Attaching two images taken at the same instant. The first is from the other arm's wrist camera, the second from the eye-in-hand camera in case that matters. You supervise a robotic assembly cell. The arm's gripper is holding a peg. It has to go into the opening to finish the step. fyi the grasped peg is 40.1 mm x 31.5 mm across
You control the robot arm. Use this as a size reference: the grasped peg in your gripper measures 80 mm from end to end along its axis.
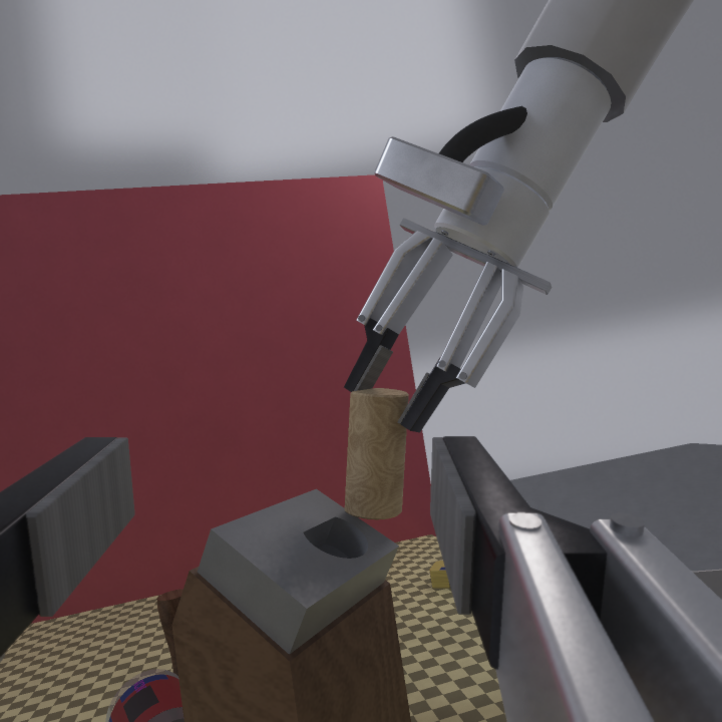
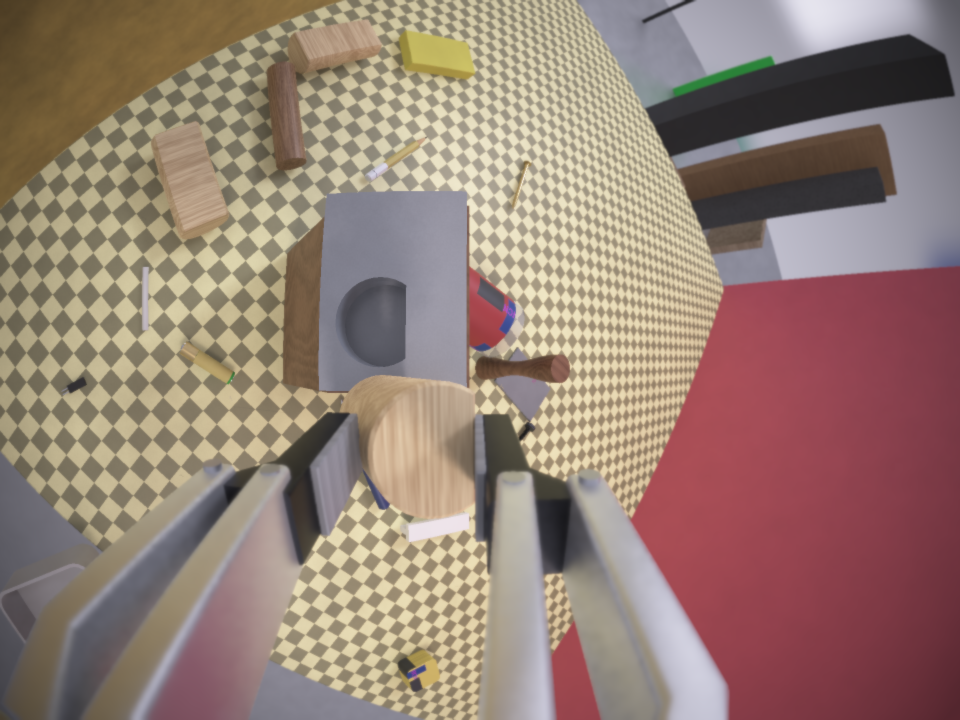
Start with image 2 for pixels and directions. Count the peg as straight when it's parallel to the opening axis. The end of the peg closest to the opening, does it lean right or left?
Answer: It leans left.
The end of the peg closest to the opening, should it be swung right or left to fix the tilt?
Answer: It should be swung right.
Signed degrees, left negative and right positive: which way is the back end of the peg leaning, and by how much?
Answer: +19°
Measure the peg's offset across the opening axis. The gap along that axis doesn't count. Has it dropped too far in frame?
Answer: Yes
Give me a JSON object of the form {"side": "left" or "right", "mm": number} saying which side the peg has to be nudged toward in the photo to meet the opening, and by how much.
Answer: {"side": "left", "mm": 2.0}
